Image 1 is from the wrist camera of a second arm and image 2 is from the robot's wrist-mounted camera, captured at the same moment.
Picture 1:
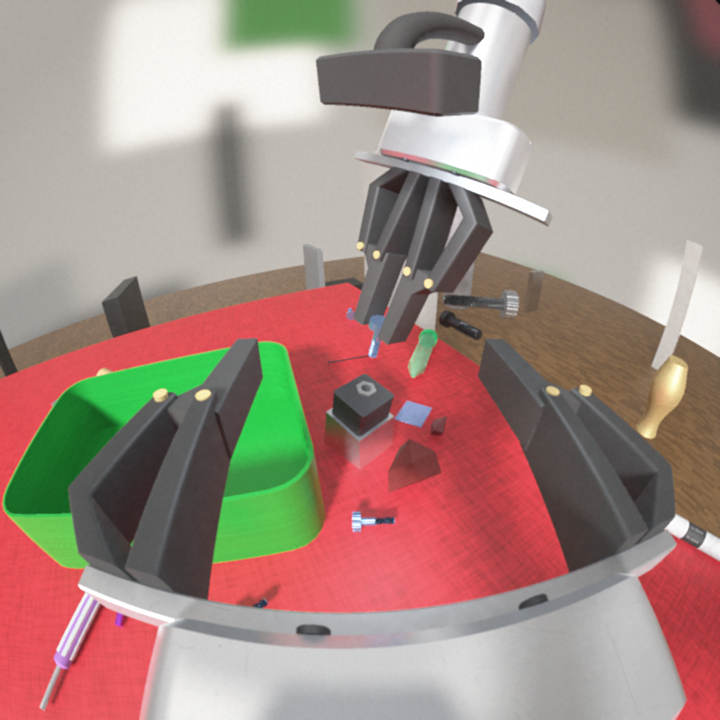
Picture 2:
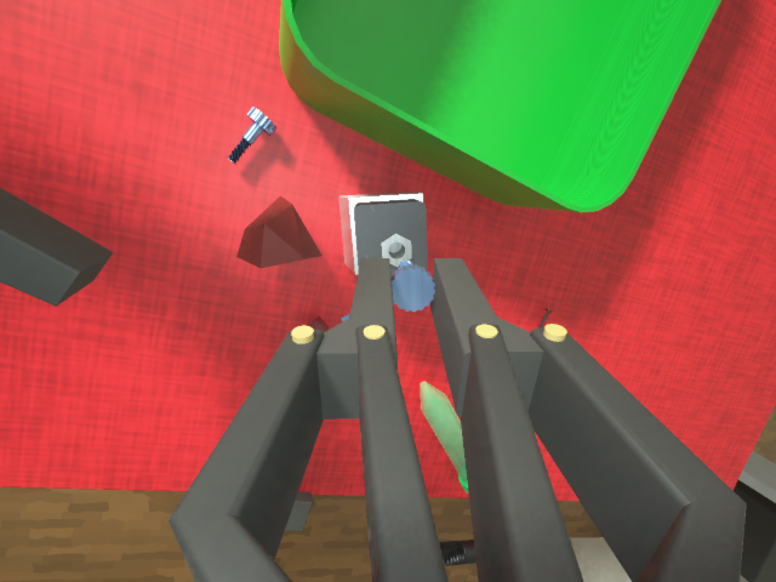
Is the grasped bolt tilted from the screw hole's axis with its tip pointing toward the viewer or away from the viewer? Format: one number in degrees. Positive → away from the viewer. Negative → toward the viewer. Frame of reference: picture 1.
-1
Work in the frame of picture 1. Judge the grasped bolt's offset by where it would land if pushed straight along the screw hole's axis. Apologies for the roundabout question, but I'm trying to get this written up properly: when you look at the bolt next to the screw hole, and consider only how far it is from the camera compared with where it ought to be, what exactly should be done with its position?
Move it closer to the camera
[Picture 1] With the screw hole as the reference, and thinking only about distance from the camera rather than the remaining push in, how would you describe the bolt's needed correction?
Closer to the camera
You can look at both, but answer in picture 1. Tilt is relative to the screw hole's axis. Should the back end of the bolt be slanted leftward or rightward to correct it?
It should be slanted leftward.
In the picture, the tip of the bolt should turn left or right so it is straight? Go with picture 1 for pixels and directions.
right
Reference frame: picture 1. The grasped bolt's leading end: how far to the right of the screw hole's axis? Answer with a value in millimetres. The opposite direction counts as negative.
0.2
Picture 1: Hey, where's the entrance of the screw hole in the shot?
(366, 388)
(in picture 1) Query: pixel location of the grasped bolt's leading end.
(372, 355)
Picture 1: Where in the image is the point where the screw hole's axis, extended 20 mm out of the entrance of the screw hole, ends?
(370, 367)
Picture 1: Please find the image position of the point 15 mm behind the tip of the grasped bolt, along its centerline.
(377, 337)
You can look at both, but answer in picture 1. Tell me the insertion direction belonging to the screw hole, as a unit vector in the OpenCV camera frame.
[-0.11, 0.76, 0.64]
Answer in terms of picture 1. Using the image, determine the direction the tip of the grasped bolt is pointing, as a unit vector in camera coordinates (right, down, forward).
[-0.17, 0.76, 0.63]
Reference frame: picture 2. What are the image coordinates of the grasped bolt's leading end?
(406, 267)
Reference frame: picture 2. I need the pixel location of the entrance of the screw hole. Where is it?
(396, 250)
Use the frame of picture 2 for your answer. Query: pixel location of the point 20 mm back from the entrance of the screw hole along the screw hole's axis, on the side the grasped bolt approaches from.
(401, 259)
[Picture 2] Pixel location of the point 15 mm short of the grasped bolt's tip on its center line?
(409, 278)
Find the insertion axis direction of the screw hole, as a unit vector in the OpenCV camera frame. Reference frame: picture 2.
[-0.07, -0.28, 0.96]
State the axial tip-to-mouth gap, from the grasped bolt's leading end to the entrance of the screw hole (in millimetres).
29.3
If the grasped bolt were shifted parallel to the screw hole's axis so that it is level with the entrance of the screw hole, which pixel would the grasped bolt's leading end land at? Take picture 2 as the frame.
(398, 253)
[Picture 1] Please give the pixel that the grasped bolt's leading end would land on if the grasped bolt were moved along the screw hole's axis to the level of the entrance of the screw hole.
(366, 386)
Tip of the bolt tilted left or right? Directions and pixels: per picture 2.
Right
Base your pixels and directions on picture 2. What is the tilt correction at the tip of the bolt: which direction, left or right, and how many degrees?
Left, 2°
